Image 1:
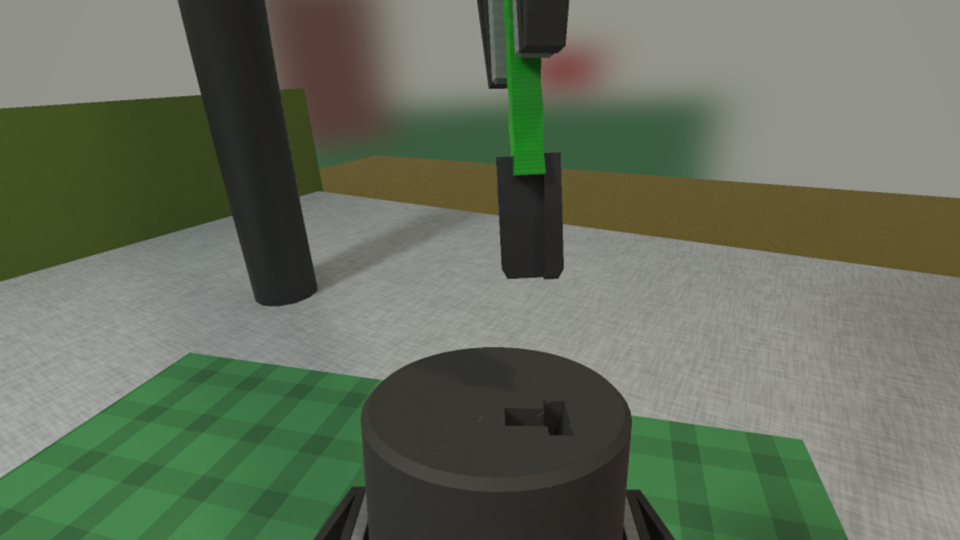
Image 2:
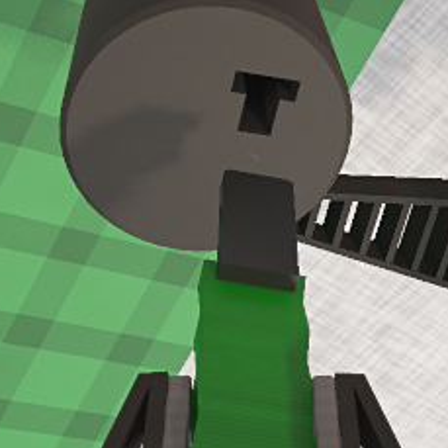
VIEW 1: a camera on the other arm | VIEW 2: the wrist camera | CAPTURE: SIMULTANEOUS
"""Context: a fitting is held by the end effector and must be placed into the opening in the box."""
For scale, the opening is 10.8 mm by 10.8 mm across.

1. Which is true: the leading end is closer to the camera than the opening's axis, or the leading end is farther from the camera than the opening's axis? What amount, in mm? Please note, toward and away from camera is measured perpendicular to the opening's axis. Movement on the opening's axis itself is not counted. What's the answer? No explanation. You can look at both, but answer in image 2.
0.0 mm

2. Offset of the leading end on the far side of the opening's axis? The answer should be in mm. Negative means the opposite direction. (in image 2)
0.0

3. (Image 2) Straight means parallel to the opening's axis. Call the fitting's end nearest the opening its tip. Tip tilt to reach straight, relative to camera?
1.6° away from the camera.

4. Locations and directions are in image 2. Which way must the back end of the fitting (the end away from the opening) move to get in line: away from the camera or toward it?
Toward it

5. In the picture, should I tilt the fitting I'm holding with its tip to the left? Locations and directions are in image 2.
Yes

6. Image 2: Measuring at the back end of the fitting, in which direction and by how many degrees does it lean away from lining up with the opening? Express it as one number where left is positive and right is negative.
+5.0°
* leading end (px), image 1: (530, 276)
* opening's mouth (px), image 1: (536, 416)
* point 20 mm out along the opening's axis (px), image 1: (539, 304)
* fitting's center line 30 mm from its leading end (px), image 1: (523, 84)
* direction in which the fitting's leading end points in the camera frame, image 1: [0.05, 0.98, 0.17]
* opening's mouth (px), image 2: (261, 105)
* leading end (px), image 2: (251, 197)
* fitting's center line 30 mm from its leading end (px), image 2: (251, 374)
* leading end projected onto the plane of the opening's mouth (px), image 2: (239, 108)
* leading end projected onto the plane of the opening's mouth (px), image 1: (527, 406)
